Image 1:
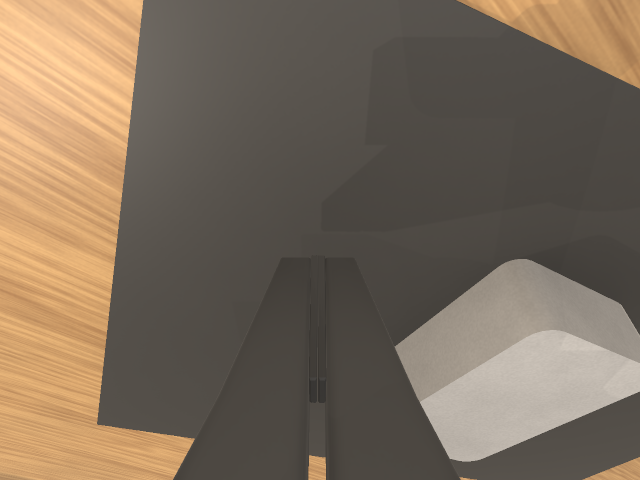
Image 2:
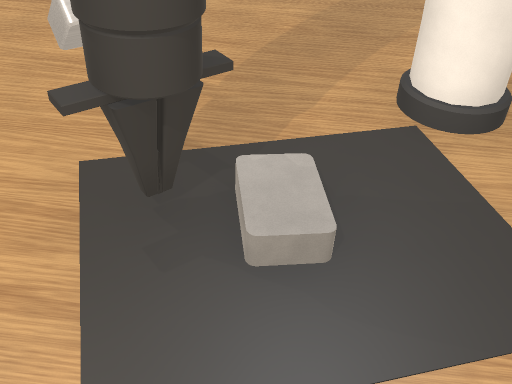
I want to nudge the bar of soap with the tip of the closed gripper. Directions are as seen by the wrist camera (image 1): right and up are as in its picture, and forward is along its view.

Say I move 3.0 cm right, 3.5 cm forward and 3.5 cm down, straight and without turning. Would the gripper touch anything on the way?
Yes
